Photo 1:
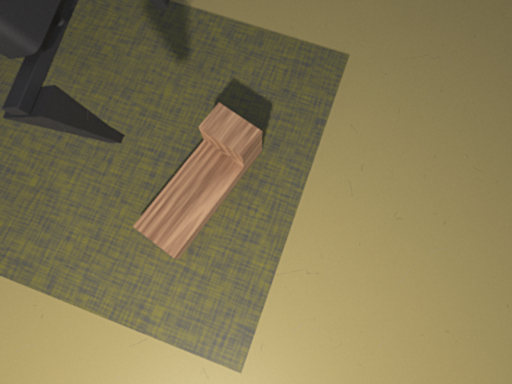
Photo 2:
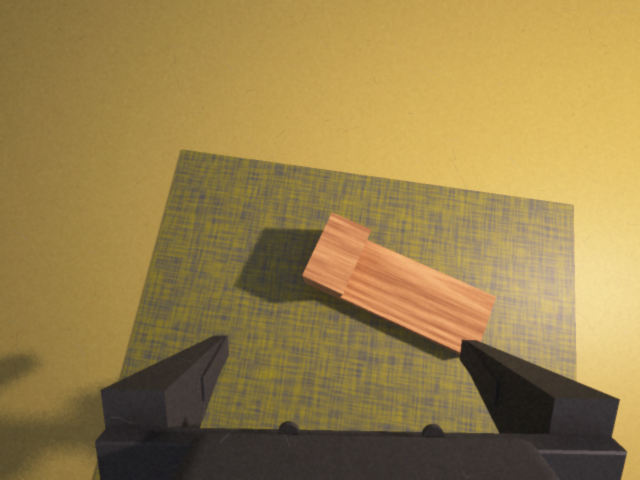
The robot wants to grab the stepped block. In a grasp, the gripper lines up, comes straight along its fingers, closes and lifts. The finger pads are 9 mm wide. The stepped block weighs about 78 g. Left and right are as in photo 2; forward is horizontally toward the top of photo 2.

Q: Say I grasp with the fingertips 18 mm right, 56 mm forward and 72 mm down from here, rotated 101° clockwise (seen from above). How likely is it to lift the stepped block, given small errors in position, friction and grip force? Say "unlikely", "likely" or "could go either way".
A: could go either way
